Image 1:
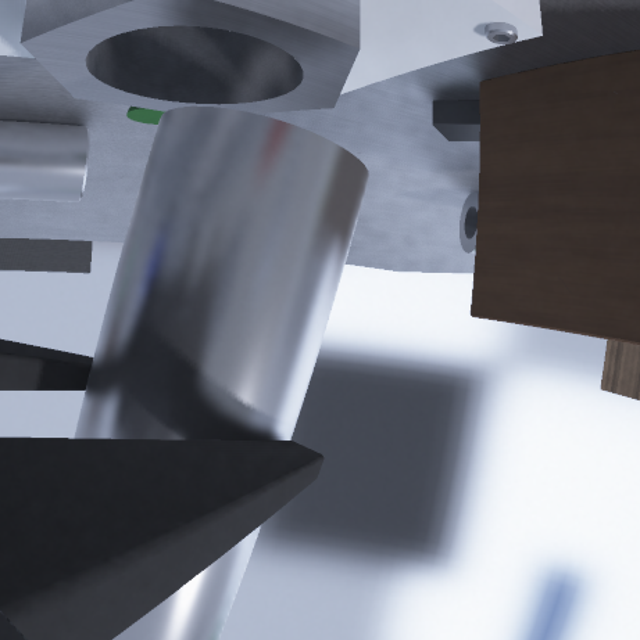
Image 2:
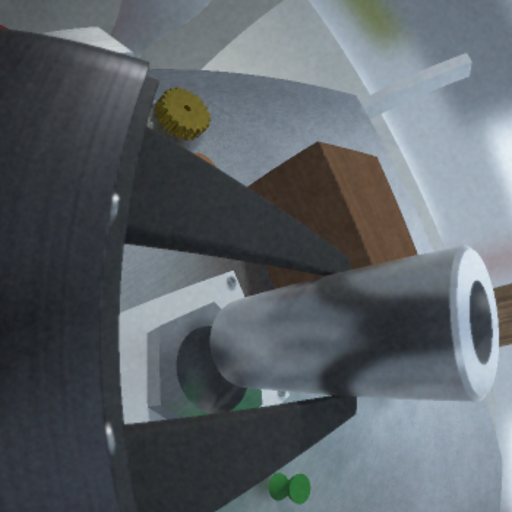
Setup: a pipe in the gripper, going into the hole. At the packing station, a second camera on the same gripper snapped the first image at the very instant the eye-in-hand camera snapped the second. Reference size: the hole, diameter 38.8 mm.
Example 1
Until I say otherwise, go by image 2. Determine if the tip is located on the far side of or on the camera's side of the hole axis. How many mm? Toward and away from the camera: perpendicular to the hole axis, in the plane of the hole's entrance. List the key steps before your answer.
Image 2: tip at [249, 342], hole at [215, 369]
Image 1: tip at [264, 149], hole at [194, 71]
Let g be the gap along the axis, d the offset away from image 2's camera, and s the offset downward in image 2
s ≈ -6.8 mm
In image 2 it looks 17.2 mm out along the axis: 0.59 g + 0.81 d + 0.03 s = 17.2
In image 1 it looks 13.1 mm out along the axis: 0.93 g + 0.21 d + 0.3 s = 13.1
Solving: g = 13.7 mm, d = 11.5 mm
Answer: Far side, 11.5 mm

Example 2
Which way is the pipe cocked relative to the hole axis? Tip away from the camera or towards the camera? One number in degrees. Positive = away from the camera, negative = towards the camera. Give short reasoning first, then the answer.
If it were straight, the pipe would be seen about 43° from end-on
It's seen about 34° from end-on
Its rear end leans 43 - 34 = 9° towards the camera, so its tip points away from the camera
Answer: 9
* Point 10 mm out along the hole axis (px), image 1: [190, 121]
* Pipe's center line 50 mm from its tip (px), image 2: [338, 335]
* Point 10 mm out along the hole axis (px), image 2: [228, 365]
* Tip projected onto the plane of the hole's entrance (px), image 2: [230, 348]
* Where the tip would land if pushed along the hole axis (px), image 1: [268, 80]
